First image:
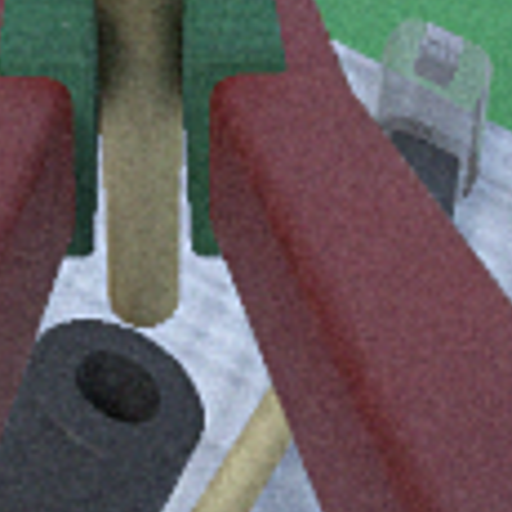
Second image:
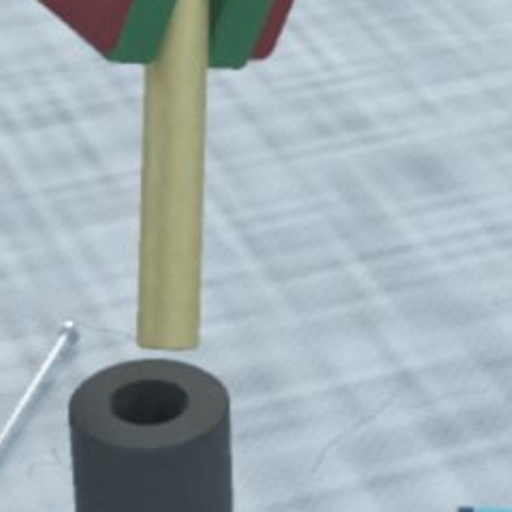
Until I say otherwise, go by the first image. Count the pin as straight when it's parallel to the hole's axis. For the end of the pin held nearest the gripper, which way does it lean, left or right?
left
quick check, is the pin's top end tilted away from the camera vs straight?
no
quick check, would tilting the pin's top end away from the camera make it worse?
no
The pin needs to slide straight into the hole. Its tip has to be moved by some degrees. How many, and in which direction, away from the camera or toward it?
26 degrees, toward the camera.
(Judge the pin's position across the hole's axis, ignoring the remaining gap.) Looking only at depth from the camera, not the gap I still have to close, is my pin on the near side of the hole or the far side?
It's on the far side.
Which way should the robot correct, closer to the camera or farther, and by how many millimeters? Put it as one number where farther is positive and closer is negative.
-3 mm
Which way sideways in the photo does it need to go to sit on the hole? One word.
right
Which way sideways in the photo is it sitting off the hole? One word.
left
